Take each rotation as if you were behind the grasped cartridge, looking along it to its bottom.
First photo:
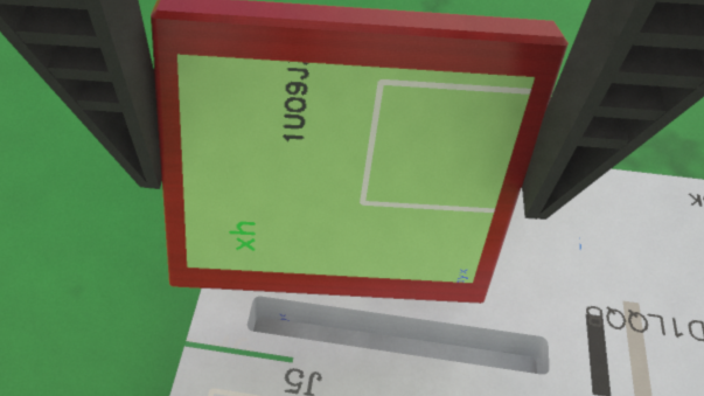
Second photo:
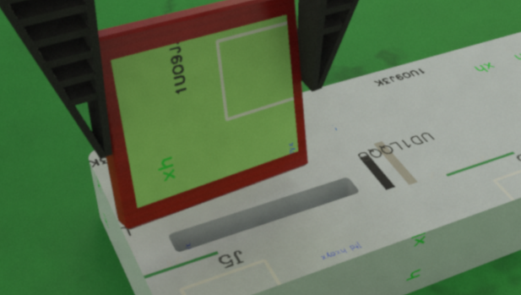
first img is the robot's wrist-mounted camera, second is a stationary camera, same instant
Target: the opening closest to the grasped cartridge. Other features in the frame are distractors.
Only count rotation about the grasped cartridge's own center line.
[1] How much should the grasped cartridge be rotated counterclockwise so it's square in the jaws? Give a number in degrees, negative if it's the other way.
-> -4.7
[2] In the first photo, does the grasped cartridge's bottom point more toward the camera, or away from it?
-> away
